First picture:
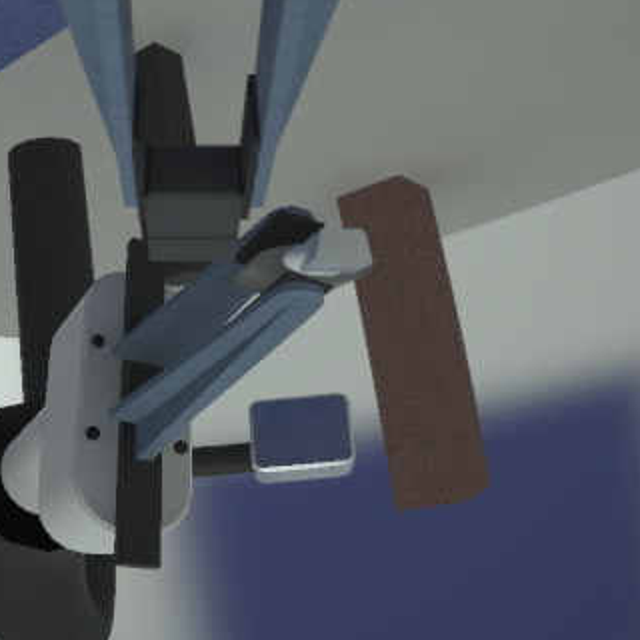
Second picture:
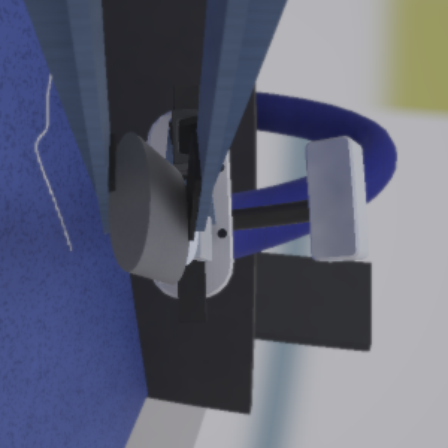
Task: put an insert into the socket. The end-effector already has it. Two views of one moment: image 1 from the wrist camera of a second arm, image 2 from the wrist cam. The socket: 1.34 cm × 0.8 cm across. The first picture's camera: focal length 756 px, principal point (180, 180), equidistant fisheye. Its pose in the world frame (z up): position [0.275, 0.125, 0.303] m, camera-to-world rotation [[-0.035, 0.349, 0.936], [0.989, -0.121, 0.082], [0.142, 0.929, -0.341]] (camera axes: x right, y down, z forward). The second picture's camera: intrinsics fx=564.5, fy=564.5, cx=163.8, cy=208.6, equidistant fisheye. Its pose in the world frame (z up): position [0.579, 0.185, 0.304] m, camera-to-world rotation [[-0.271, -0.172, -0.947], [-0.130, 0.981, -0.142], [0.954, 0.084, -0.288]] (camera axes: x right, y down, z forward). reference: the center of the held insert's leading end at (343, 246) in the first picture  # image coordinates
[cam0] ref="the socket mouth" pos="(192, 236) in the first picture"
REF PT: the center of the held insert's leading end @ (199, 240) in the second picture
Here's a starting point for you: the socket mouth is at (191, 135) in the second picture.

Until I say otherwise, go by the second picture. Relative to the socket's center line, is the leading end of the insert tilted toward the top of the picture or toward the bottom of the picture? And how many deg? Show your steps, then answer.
Leading end at (199, 240)
30 mm back along its center line: (161, 218)
If it were straight, that would be at (201, 228)
The difference has a component of 10.9 px toward the top of the picture
At about 4.25 px/mm, that's 10.9 / 4.25 = 2.6 mm
Its back end leans asin(2.6 / 30) = 5° that way, so its leading end points toward the bottom of the picture
Final answer: 5 deg down
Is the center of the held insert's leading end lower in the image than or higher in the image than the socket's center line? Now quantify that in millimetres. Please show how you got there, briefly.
Leading end at (199, 240), socket at (191, 135)
Gap along the axis ≈ 2.2 mm
Pushed straight in, it lands at (199, 241)
Its miss has a component of 105.8 px toward the bottom of the picture
Scale that way ≈ 3.36 px/mm
Offset = 105.8 / 3.36 = 31.5 mm
Final answer: 31.5 mm lower
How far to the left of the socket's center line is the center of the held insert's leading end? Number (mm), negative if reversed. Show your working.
Leading end at (199, 240), socket at (191, 135)
Gap along the axis ≈ 2.2 mm
Pushed straight in, it lands at (199, 241)
Its miss has a component of 6.3 px to the right
Scale that way ≈ 3.42 px/mm
Offset = 6.3 / 3.42 = 1.8 mm
Final answer: -1.8
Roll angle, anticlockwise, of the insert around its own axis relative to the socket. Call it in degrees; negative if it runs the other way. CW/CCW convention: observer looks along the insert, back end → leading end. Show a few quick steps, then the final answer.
Across its leading end, its midline runs from (198, 219) to (199, 261)
Matched to the socket, that would run from (198, 219) to (199, 261)
So it's rolled about 0°
Final answer: 0
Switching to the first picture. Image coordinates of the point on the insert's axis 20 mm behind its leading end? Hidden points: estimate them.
(317, 261)
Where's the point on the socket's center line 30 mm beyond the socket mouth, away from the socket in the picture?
(190, 298)
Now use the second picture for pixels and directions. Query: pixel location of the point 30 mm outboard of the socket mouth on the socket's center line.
(192, 102)
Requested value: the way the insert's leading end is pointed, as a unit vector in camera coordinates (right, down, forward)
[0.35, 0.22, 0.91]
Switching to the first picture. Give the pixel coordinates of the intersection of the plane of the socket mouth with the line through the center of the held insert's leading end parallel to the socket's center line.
(345, 240)
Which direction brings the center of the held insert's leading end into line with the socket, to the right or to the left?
Left
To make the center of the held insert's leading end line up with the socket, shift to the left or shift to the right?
Left
